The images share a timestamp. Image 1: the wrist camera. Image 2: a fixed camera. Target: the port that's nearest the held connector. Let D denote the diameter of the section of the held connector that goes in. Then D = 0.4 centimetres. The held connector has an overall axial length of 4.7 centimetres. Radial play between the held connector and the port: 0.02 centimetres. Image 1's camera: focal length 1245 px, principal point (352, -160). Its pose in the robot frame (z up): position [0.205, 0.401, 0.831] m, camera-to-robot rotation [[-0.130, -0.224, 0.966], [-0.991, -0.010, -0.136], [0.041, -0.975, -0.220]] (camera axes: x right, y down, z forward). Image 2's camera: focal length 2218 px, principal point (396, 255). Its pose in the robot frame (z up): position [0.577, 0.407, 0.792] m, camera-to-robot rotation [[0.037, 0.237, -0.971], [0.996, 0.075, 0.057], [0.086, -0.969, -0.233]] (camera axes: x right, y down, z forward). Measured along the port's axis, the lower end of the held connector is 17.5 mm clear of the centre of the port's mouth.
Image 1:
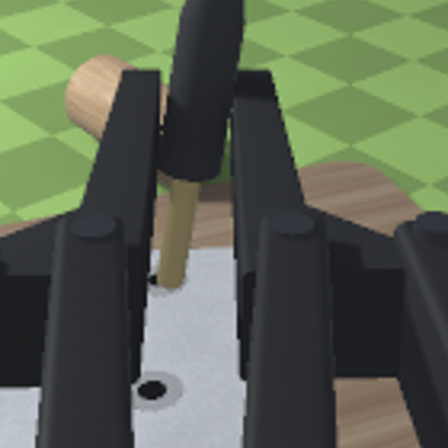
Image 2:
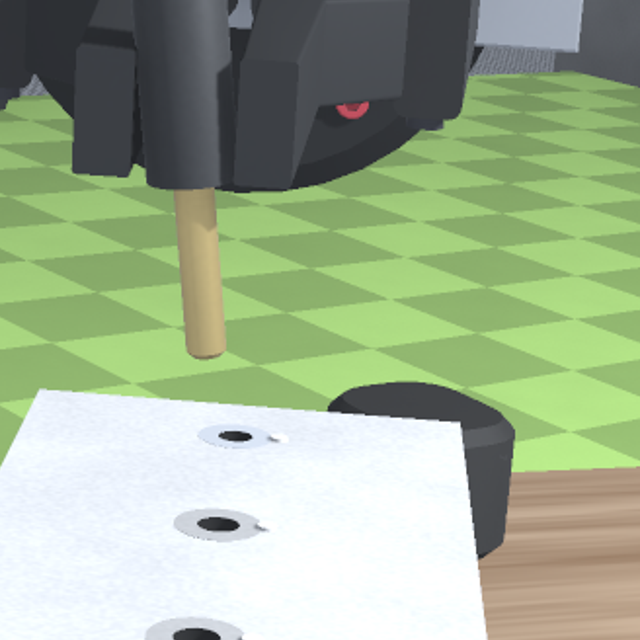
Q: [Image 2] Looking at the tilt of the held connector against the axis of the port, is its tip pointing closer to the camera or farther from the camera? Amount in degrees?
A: farther, 2°
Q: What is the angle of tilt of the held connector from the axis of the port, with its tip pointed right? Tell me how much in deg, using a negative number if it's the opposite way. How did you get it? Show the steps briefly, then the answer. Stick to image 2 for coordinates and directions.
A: Tip at (206, 355)
30 mm back along its center line: (183, 56)
If it were straight, that would be at (227, 55)
The difference has a component of 43.8 px left
At about 10.5 px/mm, that's 43.8 / 10.5 = 4.2 mm
Its upper end leans asin(4.2 / 30) = 8° that way, so its tip points right
Answer: 8
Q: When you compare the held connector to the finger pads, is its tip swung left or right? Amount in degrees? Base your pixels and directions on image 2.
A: right, 7°
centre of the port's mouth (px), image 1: (152, 390)
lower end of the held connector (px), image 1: (169, 284)
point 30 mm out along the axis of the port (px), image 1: (153, 202)
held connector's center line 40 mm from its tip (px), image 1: (213, 17)
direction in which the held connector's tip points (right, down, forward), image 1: [-0.17, 0.97, 0.17]
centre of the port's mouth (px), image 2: (218, 524)
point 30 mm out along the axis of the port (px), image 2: (239, 235)
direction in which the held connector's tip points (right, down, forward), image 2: [0.05, 0.96, 0.27]
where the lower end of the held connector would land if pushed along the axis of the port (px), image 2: (195, 521)
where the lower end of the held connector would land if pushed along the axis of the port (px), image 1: (168, 391)
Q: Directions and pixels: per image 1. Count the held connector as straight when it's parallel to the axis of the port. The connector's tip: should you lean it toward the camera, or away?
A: away
